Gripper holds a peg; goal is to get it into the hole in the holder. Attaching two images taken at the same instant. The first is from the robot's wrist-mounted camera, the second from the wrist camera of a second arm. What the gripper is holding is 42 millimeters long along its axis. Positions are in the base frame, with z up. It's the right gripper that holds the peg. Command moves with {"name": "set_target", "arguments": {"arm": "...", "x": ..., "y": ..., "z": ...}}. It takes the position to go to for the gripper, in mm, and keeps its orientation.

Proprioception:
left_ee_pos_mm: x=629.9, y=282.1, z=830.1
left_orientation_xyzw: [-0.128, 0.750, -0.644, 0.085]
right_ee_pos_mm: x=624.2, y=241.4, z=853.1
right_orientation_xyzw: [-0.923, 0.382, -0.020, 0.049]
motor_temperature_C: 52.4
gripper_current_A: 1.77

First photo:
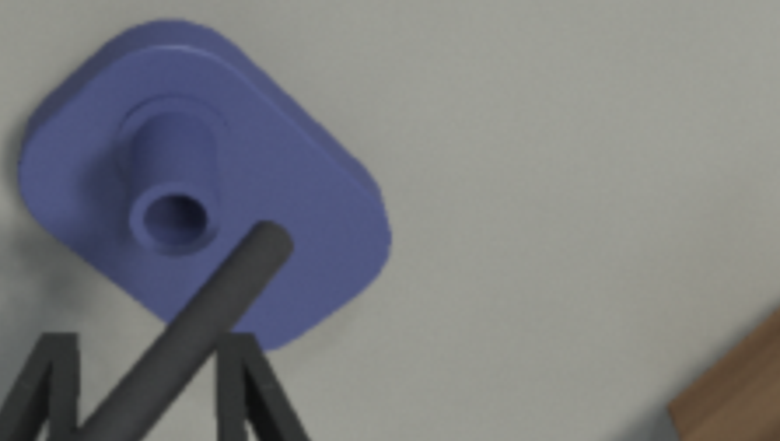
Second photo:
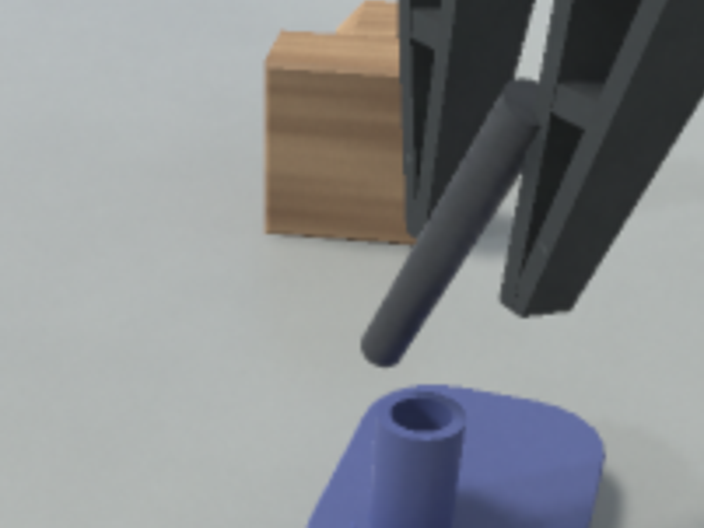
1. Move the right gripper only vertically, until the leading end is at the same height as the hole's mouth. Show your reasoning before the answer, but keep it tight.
Now at x=624.2, y=241.4, z=853.1
Move by x=0.0, y=0.0, z=-3.1
x: 624.2 + 0.0 = 624.2
y: 241.4 + 0.0 = 241.4
z: 853.1 - 3.1 = 850.0
Final answer: {"name": "set_target", "arguments": {"arm": "right", "x": 624.2, "y": 241.4, "z": 850.0}}

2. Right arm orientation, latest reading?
[-0.923, 0.382, -0.020, 0.049]
